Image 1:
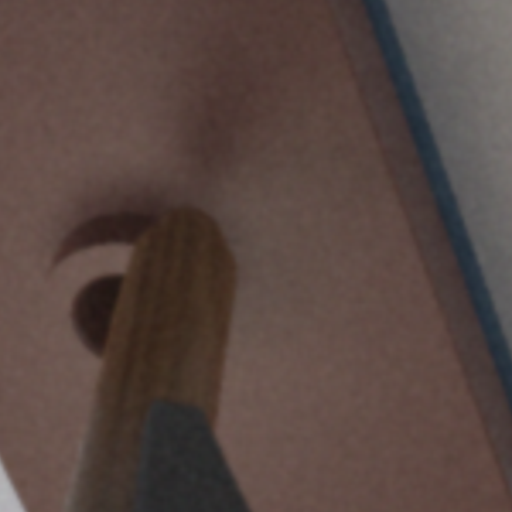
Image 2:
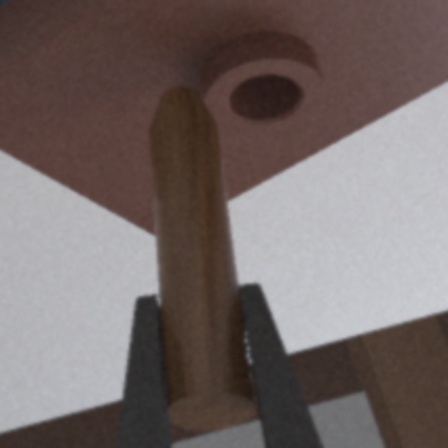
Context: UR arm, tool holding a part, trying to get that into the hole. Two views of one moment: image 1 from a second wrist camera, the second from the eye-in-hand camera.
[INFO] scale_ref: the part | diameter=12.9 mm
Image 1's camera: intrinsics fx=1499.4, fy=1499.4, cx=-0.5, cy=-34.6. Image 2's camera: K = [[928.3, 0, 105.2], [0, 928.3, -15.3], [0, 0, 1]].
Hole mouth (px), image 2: (264,100)
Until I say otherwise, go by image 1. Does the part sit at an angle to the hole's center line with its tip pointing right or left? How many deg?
1 deg left
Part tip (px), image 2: (180,99)
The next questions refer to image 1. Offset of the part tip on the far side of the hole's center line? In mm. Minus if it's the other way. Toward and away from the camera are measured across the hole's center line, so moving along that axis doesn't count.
-16.0
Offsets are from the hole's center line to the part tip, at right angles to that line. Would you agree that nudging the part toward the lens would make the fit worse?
Yes
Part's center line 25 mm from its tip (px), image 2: (191,209)
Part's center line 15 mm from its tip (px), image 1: (175,306)
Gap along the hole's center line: 0.3 mm
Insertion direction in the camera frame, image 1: [0.25, -0.41, 0.88]
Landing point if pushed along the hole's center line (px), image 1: (190,232)
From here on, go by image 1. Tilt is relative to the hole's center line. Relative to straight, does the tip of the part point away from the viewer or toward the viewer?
away
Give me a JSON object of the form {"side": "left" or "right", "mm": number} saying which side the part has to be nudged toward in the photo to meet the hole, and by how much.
{"side": "left", "mm": 4.7}
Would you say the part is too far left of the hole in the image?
No
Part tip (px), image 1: (190,233)
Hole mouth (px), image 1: (128,321)
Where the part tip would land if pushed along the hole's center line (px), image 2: (180,98)
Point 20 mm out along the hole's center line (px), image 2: (284,186)
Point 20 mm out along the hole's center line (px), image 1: (99,427)
